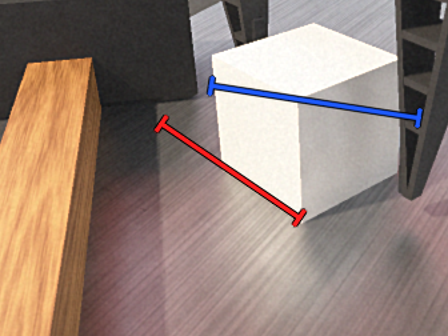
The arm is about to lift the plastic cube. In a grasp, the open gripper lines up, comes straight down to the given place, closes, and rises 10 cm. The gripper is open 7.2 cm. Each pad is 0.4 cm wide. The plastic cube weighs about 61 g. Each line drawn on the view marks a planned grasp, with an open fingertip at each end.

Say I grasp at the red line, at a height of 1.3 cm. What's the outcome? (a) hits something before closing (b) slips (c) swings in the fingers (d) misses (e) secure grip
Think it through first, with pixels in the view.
Open fingertips: (161, 123) and (299, 217)
Way in: clear.
Between the pads: nothing. They close 0.8 cm to the side of it.
Answer: d
